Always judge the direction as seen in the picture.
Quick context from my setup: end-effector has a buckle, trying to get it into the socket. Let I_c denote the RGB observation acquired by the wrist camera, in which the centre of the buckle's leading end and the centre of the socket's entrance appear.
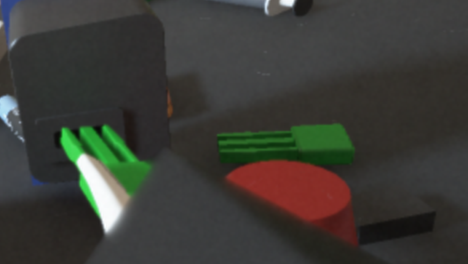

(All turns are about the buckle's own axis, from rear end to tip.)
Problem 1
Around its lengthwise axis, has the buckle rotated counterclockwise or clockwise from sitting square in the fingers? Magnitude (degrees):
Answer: counterclockwise, 29°
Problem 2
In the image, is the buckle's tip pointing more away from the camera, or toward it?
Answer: away
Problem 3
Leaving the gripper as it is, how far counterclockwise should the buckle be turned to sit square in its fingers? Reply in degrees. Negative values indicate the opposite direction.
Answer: -29
